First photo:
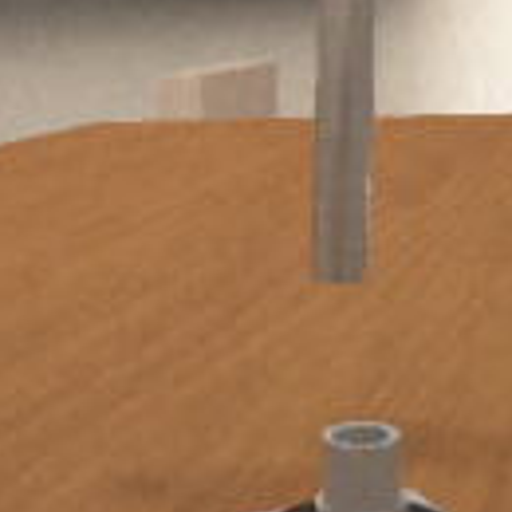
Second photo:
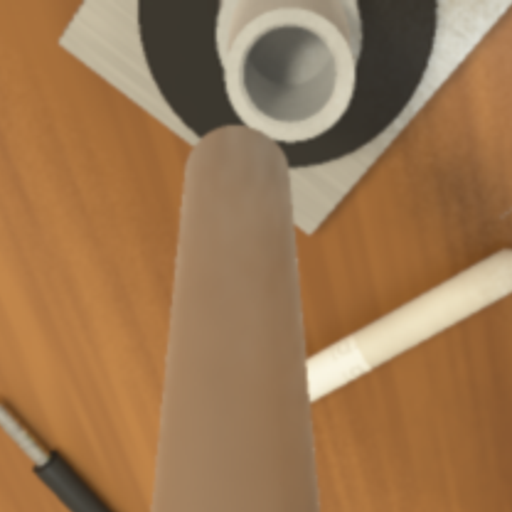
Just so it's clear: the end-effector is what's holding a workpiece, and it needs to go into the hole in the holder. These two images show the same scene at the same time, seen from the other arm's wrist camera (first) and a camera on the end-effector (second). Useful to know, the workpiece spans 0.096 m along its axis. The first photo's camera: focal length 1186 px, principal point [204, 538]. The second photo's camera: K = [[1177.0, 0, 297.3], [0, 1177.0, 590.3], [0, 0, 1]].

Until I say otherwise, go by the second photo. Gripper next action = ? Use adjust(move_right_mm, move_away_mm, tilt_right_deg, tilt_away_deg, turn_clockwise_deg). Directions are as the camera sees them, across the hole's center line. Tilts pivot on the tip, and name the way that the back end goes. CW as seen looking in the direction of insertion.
adjust(7.1, 0.5, -1, 3, 0)
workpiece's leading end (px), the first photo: [337, 279]
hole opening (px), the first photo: [361, 434]
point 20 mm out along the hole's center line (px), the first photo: [361, 357]
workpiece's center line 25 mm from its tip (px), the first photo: [341, 173]
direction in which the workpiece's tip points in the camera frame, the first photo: [0.00, 0.92, 0.38]
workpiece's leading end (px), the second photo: [237, 178]
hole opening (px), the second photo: [290, 77]
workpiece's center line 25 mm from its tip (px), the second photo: [237, 259]
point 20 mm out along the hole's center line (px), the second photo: [291, 127]
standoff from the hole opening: 39 mm
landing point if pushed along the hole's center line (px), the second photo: [243, 72]
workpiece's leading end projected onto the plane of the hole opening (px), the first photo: [338, 429]
